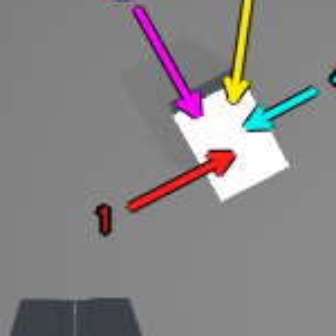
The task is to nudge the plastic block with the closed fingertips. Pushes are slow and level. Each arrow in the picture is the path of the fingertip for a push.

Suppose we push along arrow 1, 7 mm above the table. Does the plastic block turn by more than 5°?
Yes.
